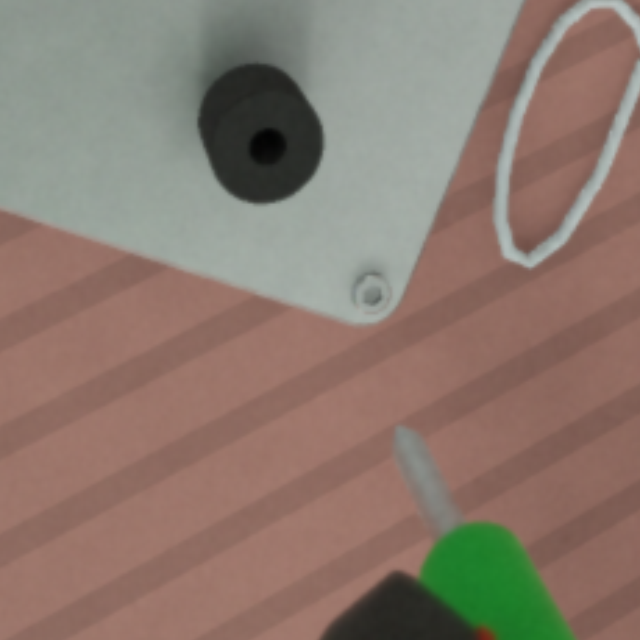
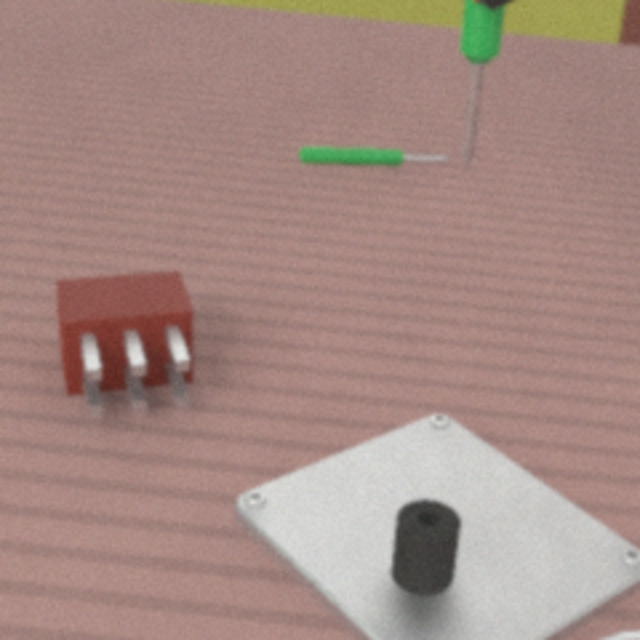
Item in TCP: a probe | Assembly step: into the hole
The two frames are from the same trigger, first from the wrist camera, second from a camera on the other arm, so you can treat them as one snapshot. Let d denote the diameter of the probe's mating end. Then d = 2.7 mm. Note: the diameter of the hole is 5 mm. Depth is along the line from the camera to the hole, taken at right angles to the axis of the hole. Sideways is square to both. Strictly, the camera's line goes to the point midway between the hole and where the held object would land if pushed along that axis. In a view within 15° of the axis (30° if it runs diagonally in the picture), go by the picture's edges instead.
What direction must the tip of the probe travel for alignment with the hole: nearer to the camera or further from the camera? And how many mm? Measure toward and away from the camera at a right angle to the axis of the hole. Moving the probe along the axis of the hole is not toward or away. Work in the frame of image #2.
0 mm
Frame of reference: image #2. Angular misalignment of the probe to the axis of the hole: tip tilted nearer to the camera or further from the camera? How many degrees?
0.1° nearer
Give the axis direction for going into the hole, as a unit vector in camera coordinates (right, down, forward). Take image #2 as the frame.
[-0.08, 0.88, 0.46]
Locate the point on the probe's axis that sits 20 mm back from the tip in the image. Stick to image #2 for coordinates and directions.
(477, 72)
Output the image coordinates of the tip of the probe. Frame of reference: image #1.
(398, 427)
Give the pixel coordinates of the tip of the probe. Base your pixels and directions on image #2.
(465, 172)
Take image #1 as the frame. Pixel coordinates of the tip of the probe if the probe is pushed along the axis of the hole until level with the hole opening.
(262, 151)
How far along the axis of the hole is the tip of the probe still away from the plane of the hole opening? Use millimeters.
86 mm
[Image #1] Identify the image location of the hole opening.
(267, 146)
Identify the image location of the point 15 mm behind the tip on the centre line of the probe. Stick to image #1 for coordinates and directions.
(441, 515)
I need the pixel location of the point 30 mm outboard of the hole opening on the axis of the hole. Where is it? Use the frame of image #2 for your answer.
(441, 409)
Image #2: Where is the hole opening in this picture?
(428, 518)
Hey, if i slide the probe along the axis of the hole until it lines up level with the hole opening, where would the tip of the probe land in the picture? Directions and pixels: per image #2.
(425, 518)
